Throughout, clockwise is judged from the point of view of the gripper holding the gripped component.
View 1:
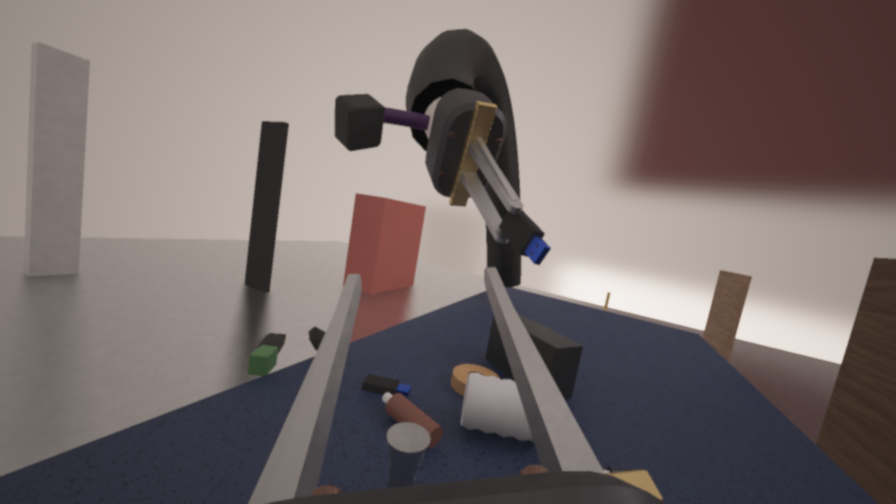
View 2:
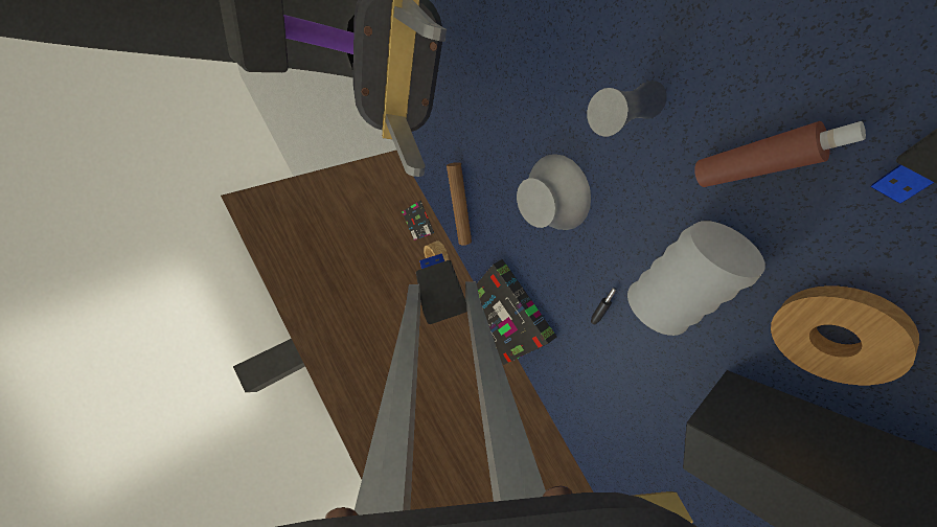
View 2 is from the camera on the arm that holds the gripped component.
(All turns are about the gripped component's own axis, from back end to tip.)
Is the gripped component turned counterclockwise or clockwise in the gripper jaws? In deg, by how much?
14° counterclockwise
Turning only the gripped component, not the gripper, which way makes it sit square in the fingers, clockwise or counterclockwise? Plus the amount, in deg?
14° clockwise
